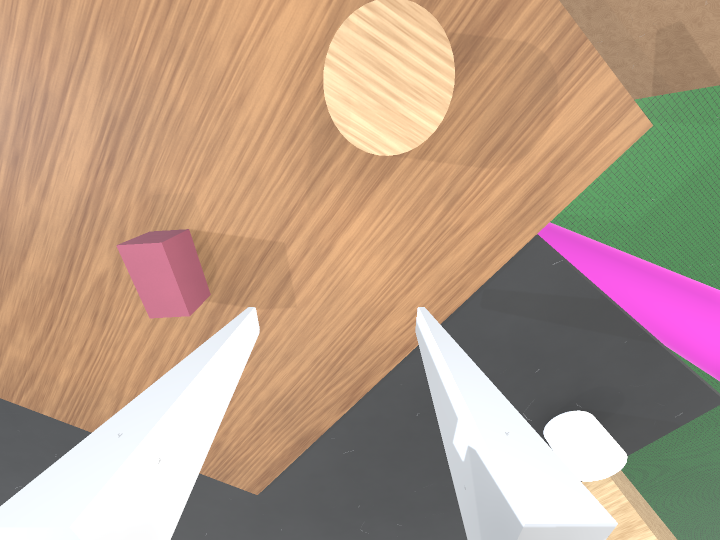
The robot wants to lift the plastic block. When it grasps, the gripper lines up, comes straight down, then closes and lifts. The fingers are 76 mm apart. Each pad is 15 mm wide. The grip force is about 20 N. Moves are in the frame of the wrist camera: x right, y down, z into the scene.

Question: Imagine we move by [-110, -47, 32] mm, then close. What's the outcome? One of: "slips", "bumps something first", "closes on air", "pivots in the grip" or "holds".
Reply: holds
